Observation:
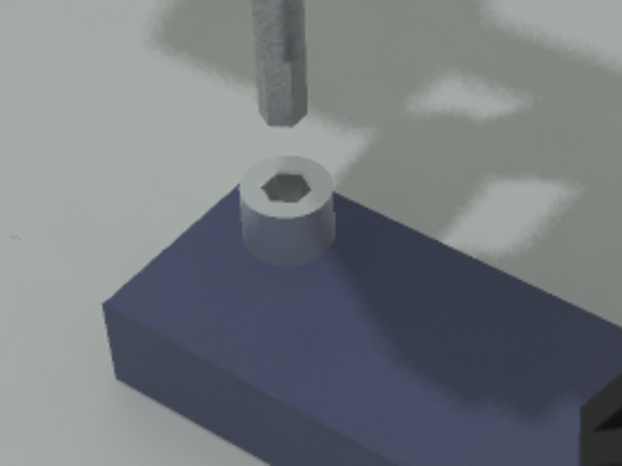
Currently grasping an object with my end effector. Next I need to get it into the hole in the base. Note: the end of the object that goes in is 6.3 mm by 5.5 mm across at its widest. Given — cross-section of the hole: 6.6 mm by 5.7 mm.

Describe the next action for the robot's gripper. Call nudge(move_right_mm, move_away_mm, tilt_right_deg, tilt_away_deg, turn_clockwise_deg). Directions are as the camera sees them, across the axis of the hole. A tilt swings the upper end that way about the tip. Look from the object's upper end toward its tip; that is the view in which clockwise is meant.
nudge(0.0, 0.0, 0, 0, 0)
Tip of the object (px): [283, 115]
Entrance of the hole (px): [286, 186]
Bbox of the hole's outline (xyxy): [262, 171, 309, 200]
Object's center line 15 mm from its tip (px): [278, 10]
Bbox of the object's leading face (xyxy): [259, 101, 306, 129]
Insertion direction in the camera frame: [0.01, 0.59, 0.81]
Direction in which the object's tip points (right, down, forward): [0.01, 0.58, 0.81]
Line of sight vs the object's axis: 52 degrees
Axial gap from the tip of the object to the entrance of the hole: 11.4 mm
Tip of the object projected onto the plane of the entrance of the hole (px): [286, 186]
